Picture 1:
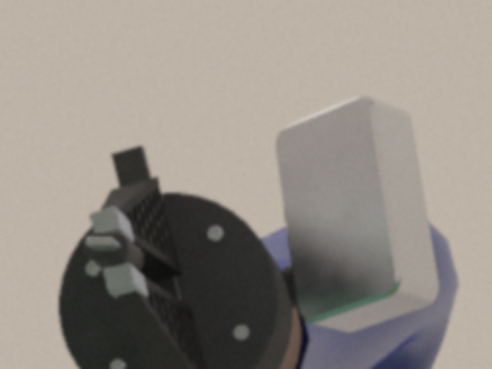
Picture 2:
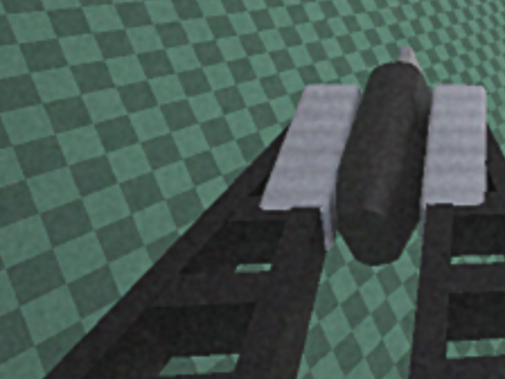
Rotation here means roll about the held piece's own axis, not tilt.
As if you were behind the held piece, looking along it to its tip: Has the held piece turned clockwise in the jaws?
no
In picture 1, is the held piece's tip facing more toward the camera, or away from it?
toward
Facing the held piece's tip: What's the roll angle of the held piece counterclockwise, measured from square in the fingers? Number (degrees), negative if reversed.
-18
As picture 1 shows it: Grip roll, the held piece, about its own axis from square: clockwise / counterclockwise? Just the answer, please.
clockwise
